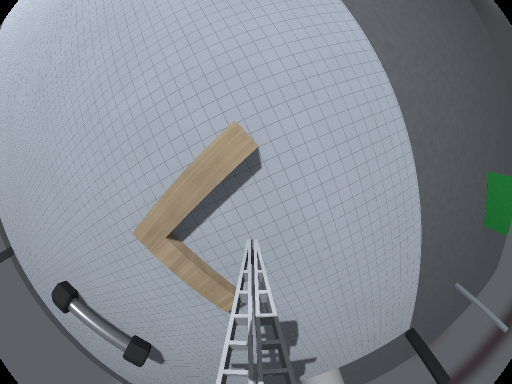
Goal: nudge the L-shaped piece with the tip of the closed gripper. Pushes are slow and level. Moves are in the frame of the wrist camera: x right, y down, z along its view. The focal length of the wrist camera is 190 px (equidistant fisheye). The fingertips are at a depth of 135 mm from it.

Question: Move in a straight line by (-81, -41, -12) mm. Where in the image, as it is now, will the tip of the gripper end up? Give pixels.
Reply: (142, 187)

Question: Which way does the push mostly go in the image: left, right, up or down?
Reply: left

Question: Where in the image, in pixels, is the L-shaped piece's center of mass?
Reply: (191, 232)

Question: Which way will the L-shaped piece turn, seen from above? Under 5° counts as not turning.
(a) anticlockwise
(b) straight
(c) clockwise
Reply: a
